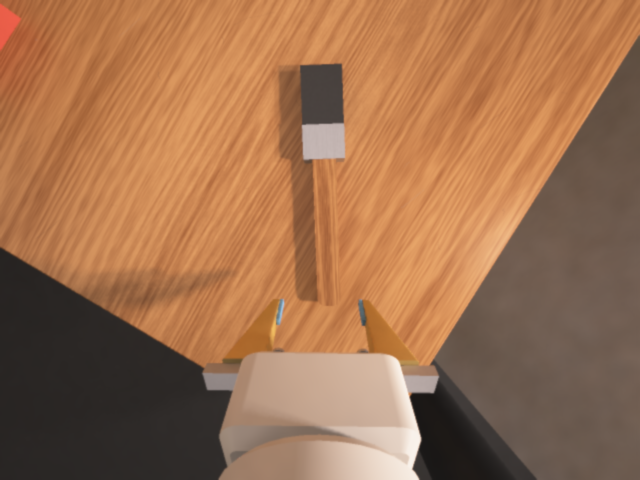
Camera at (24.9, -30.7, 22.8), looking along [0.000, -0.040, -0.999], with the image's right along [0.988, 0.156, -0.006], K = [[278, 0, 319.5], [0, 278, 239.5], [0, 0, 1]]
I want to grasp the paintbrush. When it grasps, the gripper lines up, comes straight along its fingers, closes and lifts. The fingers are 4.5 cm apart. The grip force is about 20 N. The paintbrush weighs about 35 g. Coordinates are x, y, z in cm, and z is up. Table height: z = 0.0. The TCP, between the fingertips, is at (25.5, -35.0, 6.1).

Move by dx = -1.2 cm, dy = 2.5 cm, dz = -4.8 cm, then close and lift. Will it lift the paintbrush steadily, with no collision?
No

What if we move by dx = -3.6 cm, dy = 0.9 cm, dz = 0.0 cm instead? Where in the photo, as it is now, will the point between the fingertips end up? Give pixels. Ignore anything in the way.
(264, 277)

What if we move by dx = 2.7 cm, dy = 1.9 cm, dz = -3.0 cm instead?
(362, 269)

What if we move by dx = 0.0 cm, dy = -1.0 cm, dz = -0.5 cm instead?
(318, 314)

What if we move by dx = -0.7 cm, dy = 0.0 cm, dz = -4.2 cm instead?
(312, 285)

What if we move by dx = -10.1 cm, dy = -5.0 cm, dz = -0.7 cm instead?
(153, 350)

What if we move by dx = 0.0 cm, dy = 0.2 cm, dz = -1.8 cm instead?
(321, 291)

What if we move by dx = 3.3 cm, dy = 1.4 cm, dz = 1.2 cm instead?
(382, 291)
